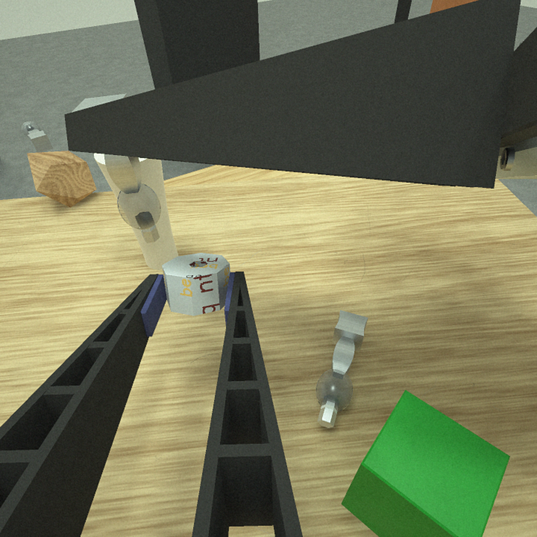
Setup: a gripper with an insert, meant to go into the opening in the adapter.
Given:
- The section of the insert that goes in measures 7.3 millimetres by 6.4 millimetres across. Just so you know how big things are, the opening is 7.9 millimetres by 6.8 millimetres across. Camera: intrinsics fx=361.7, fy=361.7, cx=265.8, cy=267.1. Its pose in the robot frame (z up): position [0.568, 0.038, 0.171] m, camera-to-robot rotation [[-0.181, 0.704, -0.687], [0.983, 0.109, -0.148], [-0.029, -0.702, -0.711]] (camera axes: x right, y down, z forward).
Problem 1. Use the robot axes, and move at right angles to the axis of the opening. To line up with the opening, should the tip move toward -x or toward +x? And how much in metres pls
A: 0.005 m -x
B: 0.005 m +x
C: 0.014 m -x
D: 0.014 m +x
D

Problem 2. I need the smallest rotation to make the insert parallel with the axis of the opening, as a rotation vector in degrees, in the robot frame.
[0, -21, -2]

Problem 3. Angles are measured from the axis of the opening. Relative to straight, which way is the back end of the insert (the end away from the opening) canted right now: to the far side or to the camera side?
Camera side

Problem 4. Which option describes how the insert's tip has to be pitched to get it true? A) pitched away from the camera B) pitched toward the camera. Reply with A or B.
B

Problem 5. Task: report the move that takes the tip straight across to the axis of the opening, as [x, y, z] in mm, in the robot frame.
[14.4, 27.5, 8.4]

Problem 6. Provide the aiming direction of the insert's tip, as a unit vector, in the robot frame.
[0.04, 0.08, -1.00]

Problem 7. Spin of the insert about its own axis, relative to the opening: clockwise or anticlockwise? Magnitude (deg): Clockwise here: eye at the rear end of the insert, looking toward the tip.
Hard to tell from this view: probably between 11° clockwise and 17° anticlockwise. I'd look again from closer, or from another side.

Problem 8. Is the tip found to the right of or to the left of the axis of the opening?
Left

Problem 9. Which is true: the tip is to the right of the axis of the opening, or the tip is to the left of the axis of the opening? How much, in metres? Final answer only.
0.018 m left

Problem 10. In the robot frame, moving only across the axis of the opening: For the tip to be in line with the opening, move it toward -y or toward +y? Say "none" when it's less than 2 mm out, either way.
+y

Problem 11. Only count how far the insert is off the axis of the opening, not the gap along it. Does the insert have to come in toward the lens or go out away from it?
in

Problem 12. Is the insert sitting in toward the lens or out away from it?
out
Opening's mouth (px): (198, 263)
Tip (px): (152, 238)
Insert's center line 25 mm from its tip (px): (133, 189)
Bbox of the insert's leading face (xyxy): [144, 233, 159, 243]
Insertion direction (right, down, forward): [0.03, 0.93, 0.37]
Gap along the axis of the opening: 0.005 m
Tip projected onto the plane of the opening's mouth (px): (153, 248)
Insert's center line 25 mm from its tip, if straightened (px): (143, 181)
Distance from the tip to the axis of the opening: 0.032 m
